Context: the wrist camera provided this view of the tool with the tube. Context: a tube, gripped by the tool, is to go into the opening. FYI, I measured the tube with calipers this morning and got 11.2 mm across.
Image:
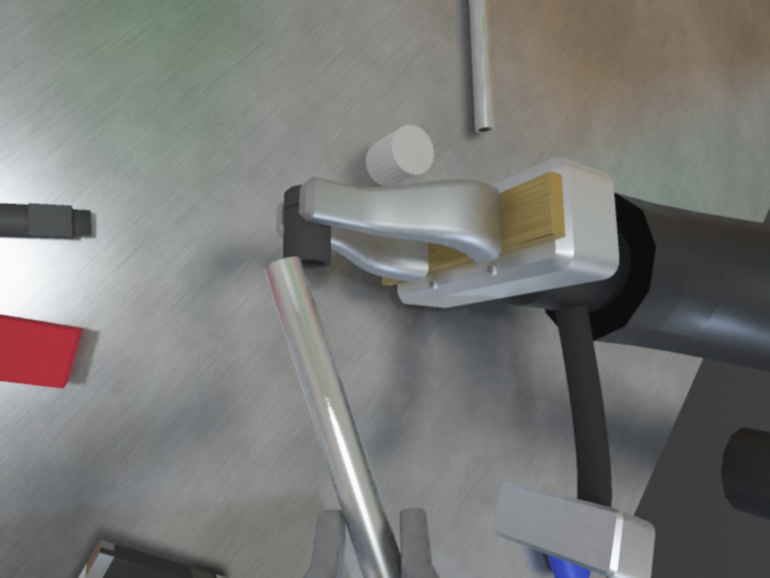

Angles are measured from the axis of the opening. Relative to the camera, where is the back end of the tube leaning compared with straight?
Toward the camera
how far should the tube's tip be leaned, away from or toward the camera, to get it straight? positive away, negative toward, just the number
-4°
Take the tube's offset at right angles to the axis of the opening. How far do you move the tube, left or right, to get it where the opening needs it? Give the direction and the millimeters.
7.4 mm right
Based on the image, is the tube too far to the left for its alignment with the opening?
Yes
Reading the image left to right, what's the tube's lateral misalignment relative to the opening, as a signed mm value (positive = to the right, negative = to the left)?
-7.4 mm
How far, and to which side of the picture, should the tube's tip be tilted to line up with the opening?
18° to the right
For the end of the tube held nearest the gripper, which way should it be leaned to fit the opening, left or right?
left
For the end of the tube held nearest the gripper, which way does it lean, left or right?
right
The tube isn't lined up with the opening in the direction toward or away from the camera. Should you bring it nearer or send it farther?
Farther
